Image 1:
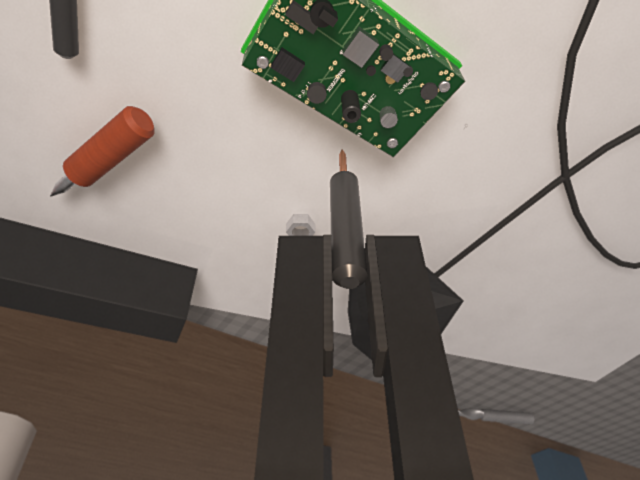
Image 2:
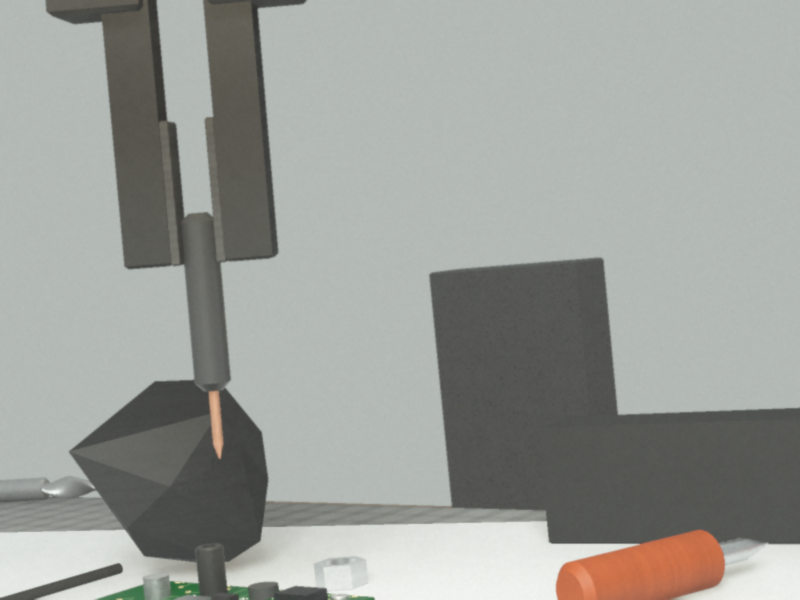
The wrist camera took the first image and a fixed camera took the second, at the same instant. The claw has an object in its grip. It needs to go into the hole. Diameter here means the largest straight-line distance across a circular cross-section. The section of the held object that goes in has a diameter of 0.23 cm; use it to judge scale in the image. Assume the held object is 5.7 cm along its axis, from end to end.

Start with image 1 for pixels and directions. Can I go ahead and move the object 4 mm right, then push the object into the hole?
Yes. It's already straight, so go ahead.
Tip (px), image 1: [342, 149]
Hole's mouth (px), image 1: [351, 115]
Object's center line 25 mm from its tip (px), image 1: [344, 198]
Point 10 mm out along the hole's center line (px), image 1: [353, 130]
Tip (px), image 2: [219, 458]
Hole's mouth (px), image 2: [208, 546]
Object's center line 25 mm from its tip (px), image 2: [210, 350]
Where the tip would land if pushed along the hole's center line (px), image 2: [228, 543]
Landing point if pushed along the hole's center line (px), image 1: [339, 117]
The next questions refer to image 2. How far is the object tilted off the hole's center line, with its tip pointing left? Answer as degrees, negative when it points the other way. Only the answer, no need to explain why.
0.8
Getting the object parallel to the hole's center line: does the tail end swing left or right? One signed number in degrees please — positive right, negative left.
-0.8
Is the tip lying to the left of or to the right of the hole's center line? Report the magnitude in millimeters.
4 mm right
